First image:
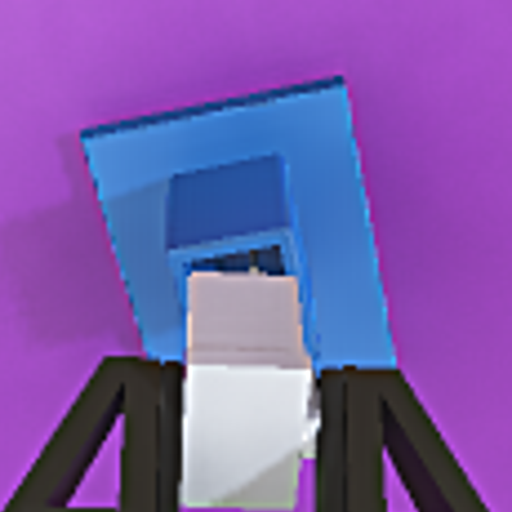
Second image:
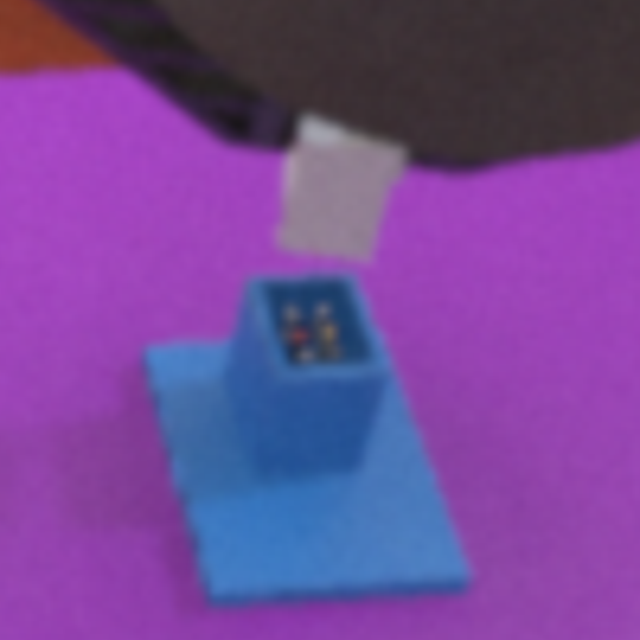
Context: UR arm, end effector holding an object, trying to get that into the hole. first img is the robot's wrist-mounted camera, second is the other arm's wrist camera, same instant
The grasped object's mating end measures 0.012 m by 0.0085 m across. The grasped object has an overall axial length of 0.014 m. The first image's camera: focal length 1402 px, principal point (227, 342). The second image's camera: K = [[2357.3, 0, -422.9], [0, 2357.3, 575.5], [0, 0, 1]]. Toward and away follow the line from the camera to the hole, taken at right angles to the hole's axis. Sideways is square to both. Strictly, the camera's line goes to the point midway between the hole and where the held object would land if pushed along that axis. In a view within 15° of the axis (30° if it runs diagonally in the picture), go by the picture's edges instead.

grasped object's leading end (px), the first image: (238, 333)
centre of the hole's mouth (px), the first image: (244, 310)
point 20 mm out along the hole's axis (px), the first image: (251, 451)
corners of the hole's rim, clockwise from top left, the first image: (182, 263), (279, 244), (304, 355), (212, 372)
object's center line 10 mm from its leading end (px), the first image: (241, 407)
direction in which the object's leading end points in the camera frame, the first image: [-0.02, -0.57, 0.82]
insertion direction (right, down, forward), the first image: [-0.02, -0.57, 0.82]
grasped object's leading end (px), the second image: (325, 216)
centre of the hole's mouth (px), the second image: (316, 321)
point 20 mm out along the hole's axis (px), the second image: (357, 164)
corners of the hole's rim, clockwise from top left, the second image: (259, 282), (345, 277), (376, 362), (286, 367)
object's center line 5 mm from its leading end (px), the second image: (335, 176)
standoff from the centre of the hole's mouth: 10 mm
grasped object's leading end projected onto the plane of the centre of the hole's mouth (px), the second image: (307, 291)
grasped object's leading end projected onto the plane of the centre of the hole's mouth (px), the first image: (235, 270)
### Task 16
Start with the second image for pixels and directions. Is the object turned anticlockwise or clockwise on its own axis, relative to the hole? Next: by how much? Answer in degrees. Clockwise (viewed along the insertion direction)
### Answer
16 degrees clockwise
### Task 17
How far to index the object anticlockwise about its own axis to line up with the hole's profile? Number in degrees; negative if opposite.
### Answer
16
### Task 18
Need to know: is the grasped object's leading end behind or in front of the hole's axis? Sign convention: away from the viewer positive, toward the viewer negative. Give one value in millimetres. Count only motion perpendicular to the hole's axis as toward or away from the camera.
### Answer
4
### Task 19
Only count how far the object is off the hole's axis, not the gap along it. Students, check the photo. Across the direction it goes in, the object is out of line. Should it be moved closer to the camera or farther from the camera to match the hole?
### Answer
Closer
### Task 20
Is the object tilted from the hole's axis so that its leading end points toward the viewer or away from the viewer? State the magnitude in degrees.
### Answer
0 degrees
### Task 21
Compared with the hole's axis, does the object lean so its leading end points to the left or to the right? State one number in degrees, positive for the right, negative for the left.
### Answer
0
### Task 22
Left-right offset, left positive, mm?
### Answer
2 mm
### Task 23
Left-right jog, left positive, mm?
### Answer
-2 mm
